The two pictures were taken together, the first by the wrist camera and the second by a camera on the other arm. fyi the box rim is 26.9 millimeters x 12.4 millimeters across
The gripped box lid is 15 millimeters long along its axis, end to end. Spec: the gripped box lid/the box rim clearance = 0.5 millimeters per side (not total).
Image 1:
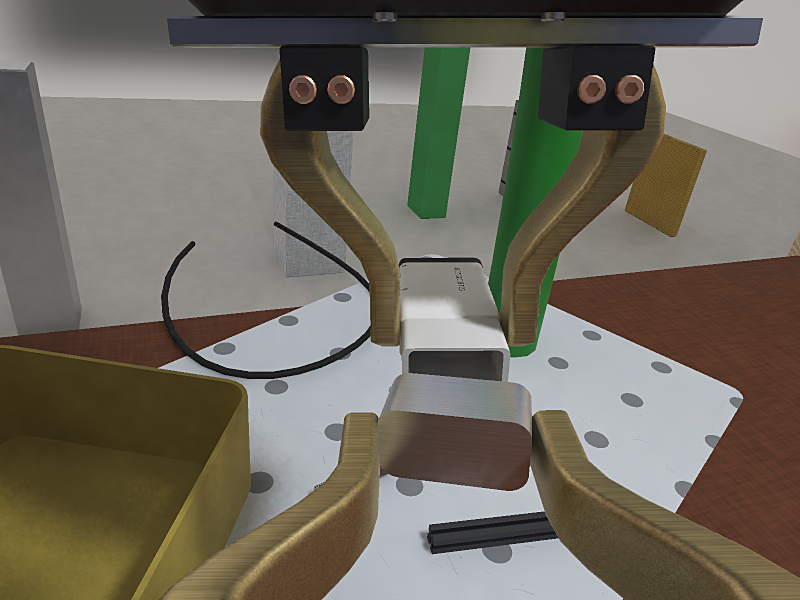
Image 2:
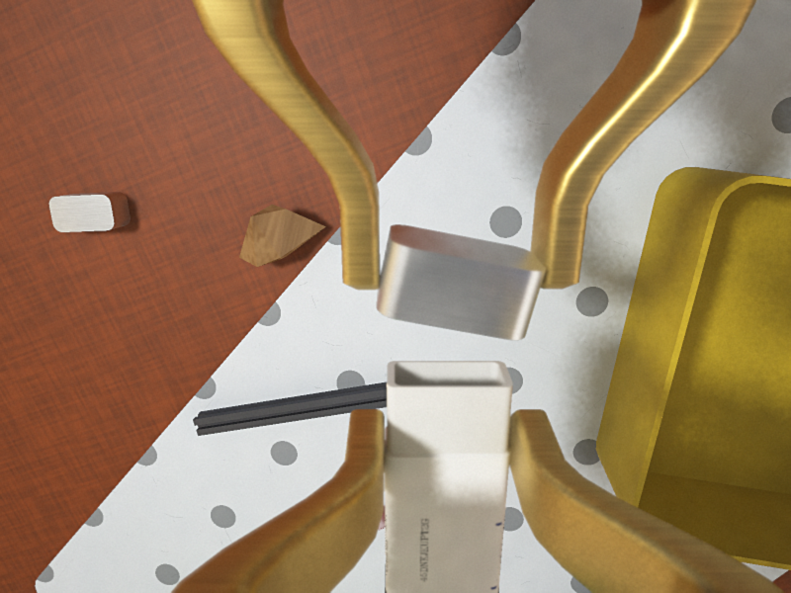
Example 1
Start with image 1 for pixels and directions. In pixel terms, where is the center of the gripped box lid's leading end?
(459, 409)

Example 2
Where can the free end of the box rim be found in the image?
(455, 369)

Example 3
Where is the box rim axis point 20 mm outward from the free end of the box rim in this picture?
(463, 416)

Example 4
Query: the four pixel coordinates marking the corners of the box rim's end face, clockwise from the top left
(402, 348), (510, 348), (507, 390), (402, 390)

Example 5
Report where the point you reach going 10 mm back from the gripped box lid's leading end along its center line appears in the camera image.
(455, 435)

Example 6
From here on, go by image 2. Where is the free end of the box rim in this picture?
(448, 373)

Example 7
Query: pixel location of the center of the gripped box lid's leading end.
(448, 313)

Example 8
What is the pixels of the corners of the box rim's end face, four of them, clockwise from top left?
(387, 360), (504, 360), (514, 387), (386, 387)

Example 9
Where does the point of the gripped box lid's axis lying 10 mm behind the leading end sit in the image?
(459, 271)

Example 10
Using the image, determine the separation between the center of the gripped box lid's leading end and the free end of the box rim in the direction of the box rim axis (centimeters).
1.31

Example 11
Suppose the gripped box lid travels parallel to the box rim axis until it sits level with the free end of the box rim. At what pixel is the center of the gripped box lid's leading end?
(447, 367)

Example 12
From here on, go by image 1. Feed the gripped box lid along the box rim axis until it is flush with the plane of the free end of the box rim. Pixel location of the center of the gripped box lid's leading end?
(455, 379)

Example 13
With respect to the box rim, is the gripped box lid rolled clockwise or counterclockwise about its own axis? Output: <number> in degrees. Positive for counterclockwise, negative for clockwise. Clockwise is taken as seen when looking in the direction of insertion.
0.7

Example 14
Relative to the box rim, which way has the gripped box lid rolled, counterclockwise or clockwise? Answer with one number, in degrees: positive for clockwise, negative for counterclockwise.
-0.7

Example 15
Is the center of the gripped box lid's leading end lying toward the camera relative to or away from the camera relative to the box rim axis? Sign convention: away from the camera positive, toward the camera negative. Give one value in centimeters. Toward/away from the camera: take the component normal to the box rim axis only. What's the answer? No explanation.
0.28

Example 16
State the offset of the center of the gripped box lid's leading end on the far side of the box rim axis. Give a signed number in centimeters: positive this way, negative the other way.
0.28

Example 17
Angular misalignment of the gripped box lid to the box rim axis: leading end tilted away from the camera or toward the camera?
Away

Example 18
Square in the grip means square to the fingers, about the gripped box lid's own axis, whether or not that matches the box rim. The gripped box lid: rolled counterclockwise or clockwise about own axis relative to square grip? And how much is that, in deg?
0.0°

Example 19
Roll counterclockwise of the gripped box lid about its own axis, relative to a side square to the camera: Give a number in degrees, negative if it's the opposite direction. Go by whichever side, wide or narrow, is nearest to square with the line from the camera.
6.8

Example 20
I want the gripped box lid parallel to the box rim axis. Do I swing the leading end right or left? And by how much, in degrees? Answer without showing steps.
11.1° left

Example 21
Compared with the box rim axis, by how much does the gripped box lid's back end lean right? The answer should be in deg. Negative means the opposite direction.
-11.1

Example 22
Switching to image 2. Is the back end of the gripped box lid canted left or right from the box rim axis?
Right

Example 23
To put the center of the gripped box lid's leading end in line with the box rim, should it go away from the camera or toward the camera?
Toward
